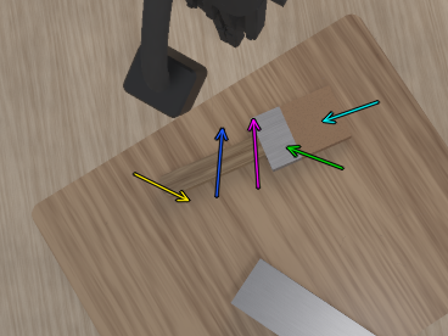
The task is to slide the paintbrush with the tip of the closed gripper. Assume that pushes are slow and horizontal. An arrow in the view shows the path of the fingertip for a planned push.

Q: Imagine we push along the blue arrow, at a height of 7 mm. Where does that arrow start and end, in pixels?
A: From (216, 196) to (222, 129)

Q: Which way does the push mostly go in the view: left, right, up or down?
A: up

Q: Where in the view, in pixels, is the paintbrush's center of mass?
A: (268, 143)

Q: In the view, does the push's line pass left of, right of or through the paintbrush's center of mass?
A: Left of it

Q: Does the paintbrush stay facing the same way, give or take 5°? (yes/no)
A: no
